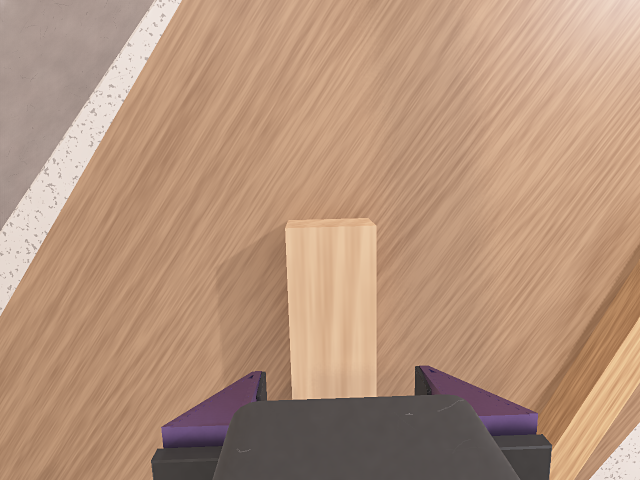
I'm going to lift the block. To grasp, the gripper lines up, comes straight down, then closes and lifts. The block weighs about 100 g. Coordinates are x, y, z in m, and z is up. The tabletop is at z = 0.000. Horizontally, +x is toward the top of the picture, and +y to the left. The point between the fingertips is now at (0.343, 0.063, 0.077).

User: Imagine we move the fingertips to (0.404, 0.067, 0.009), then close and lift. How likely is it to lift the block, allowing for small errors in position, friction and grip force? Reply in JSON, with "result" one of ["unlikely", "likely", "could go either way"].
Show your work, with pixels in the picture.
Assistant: Open fingertips: (271, 217) and (382, 214)
Their height above the table: 0.009 m
Way in: clear.
The fingers overlap it by 0.020 m from their tips.
Width at the pads: 0.044 m
Once gripped, the pads press on it head-on.
Weight: about 100 g
Center of mass: (332, 340), 0.065 m horizontally from the middle of where it's gripped
The pads can hold that.
Answer: {"result": "likely"}

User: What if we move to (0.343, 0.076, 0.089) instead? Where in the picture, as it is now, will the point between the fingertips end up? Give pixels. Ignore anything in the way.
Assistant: (308, 404)

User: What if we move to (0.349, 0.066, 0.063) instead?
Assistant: (331, 356)

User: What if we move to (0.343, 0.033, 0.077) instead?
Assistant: (414, 387)

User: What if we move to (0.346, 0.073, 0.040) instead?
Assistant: (316, 342)
